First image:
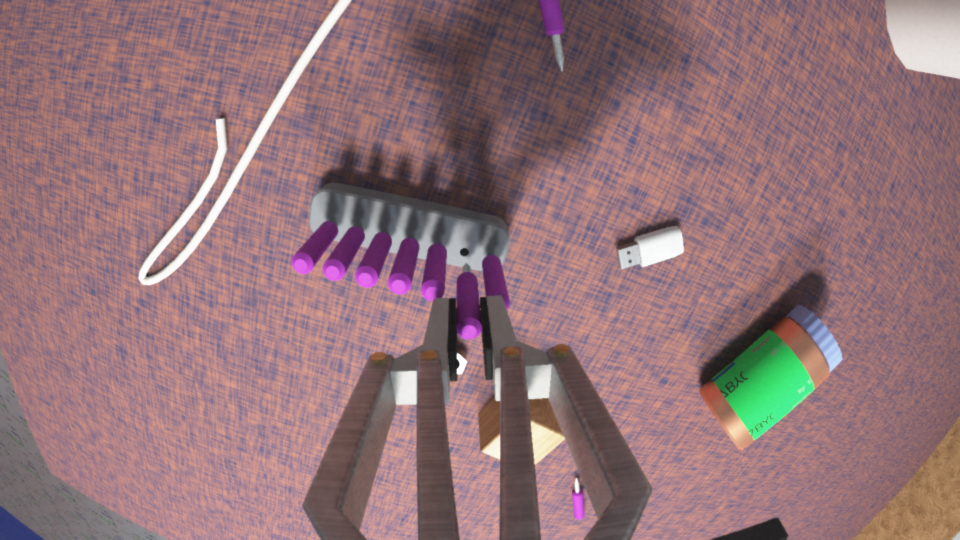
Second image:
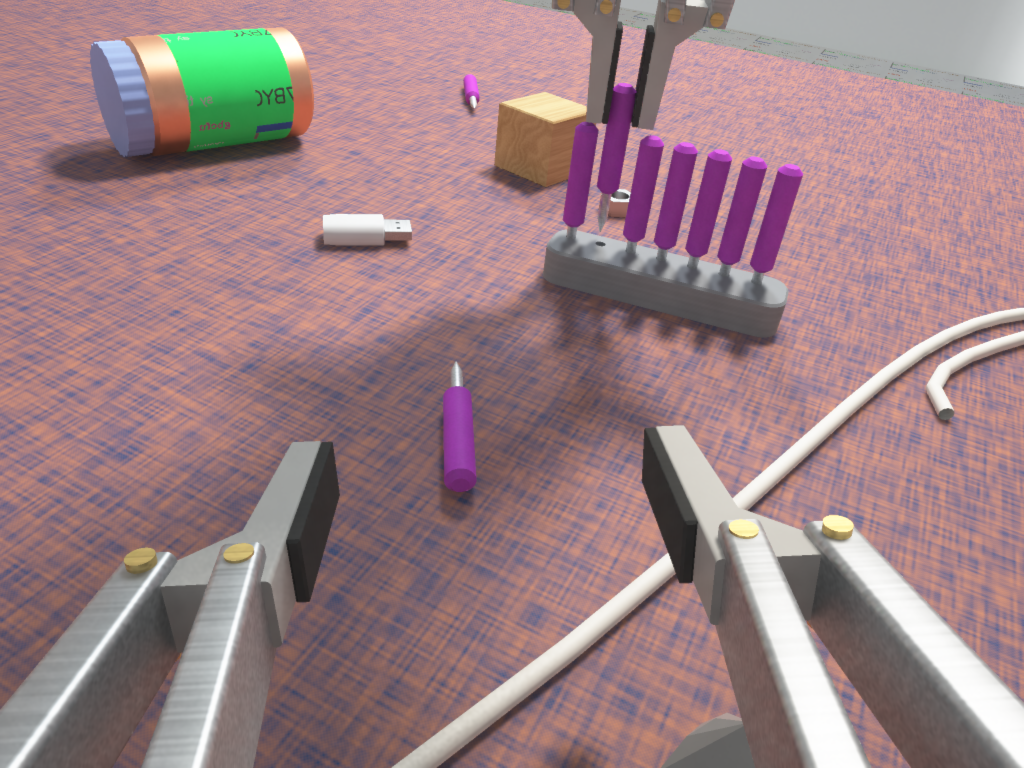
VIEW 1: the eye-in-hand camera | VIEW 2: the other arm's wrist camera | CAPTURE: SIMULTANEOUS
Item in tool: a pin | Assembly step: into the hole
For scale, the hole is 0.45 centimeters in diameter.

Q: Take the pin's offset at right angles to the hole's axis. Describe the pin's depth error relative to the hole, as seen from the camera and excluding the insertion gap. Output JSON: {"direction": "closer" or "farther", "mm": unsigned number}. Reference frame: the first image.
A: {"direction": "farther", "mm": 4.4}
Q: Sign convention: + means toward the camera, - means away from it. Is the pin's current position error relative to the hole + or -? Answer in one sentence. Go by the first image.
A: The error is -.
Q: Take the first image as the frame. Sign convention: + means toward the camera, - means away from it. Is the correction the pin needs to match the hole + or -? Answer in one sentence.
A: The correction is +.
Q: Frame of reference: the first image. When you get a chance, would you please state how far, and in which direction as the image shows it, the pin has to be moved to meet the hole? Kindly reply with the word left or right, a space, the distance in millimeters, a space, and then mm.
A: left 0.8 mm
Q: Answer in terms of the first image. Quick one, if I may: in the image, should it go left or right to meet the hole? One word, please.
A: left
